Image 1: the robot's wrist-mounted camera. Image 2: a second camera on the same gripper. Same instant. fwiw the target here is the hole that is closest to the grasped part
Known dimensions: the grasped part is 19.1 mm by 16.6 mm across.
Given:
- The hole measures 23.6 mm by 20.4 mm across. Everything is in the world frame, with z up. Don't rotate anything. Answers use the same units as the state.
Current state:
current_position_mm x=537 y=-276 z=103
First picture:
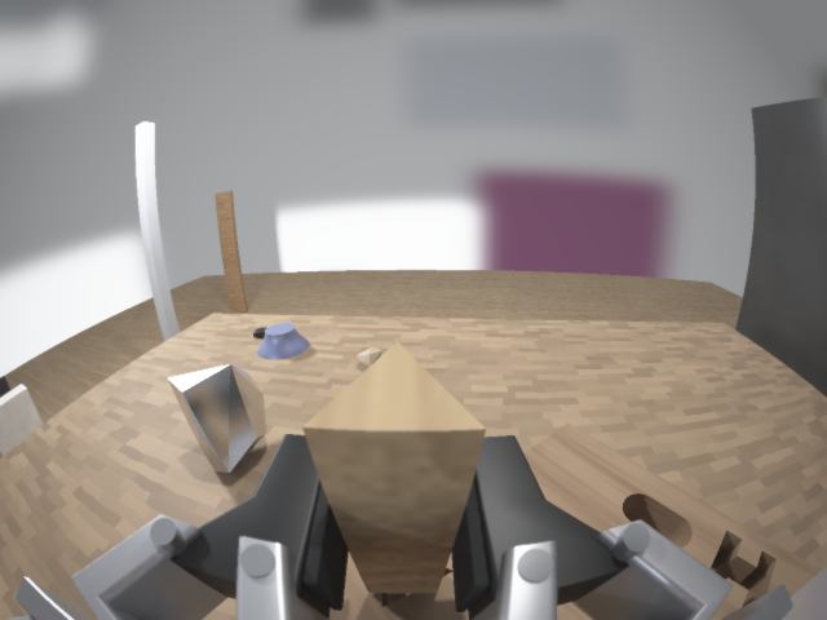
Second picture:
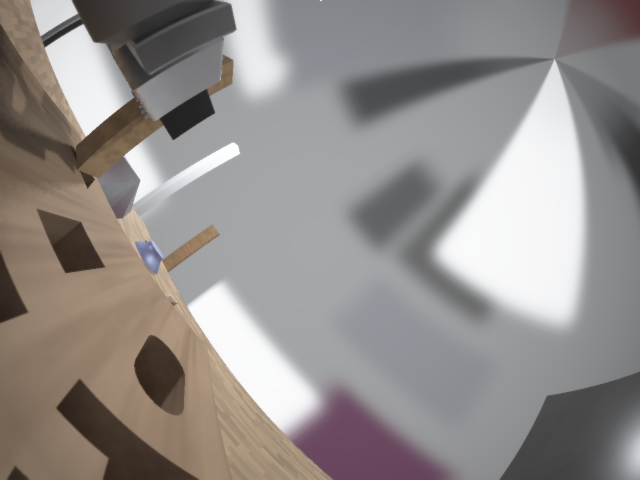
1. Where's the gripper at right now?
x=537 y=-276 z=103
